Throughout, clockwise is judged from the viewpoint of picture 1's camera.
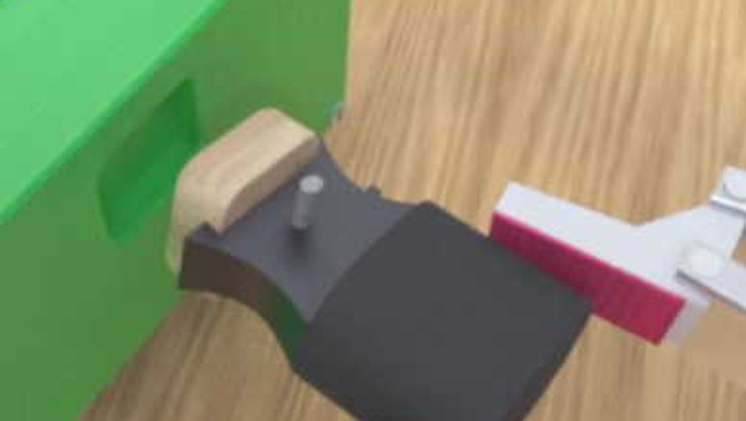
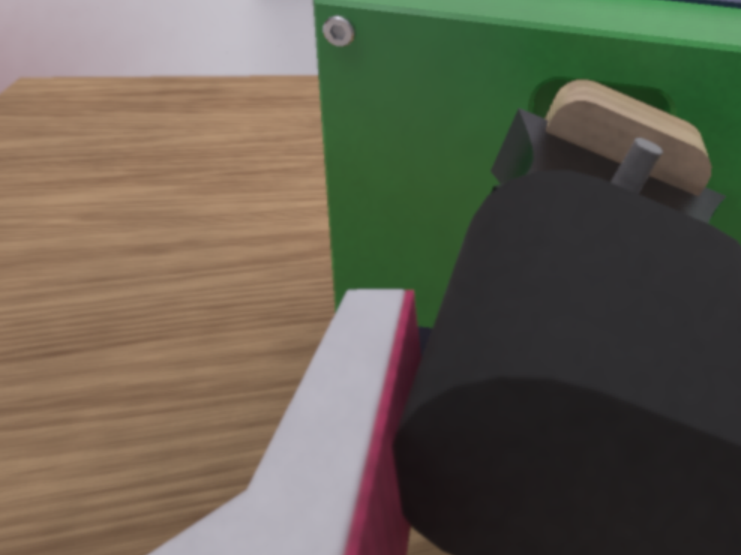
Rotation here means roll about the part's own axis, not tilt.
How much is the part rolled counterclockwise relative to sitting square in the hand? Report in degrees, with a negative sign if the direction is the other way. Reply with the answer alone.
-22
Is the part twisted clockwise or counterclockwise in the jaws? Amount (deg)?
Clockwise, 22°
